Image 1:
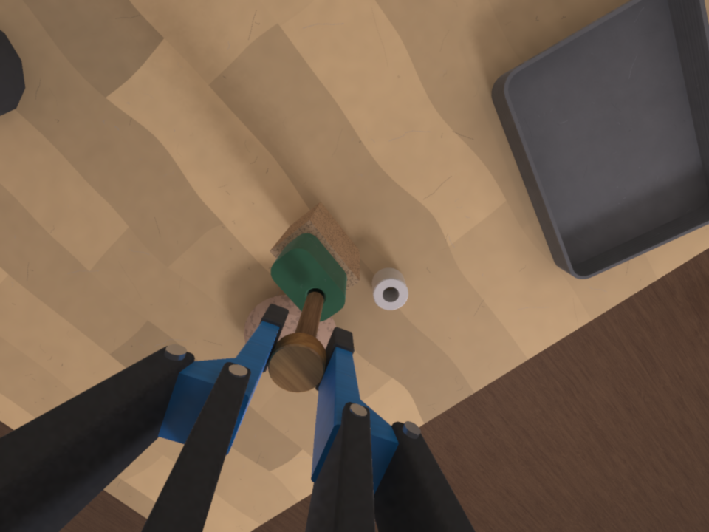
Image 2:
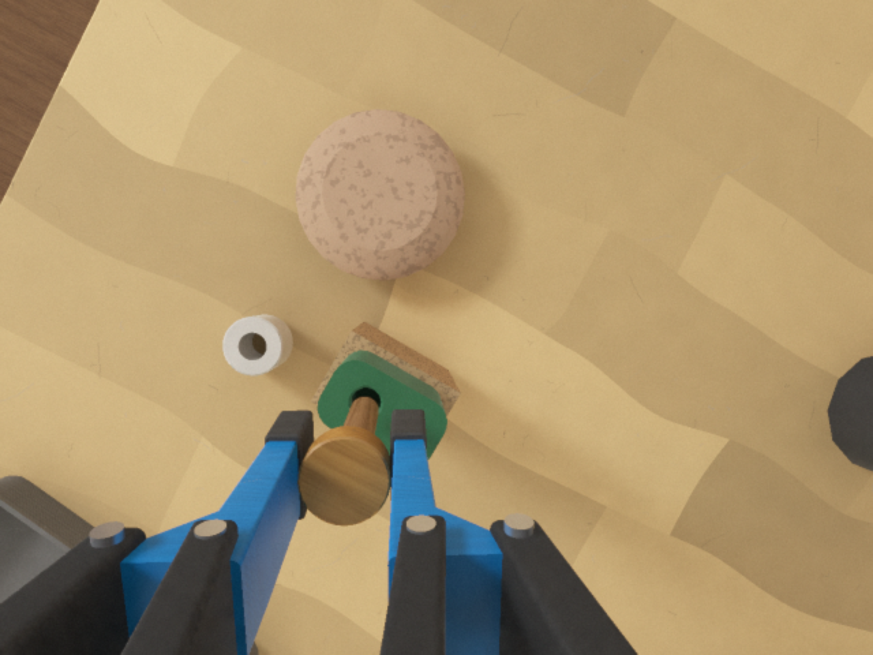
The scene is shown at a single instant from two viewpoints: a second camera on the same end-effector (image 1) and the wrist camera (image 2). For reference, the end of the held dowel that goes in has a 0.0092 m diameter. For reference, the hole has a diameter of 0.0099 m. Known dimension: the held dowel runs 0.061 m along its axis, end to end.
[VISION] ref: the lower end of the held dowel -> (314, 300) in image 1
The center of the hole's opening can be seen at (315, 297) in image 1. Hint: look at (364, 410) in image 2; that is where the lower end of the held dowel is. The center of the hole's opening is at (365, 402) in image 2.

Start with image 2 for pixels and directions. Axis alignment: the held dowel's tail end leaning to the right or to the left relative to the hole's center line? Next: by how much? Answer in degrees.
Right, 0.2 deg

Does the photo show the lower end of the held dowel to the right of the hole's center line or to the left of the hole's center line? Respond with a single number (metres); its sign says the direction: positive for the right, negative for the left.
0.0000

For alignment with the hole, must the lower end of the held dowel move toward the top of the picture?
Yes

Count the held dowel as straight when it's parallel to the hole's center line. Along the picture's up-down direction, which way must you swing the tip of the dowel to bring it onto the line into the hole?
Downward

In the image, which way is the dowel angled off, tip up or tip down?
Tip up

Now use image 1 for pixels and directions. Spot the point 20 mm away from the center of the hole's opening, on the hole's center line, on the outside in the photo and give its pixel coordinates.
(310, 314)

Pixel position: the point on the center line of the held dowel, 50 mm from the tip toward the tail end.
(300, 352)

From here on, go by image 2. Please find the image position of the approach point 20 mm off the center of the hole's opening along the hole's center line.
(361, 416)

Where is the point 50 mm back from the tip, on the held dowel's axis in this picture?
(349, 464)

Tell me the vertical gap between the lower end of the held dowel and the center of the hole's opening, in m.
0.0064 m

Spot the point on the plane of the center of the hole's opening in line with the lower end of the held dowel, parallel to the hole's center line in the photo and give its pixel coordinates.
(365, 406)

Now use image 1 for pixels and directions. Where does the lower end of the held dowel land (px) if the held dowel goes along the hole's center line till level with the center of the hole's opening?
(316, 294)
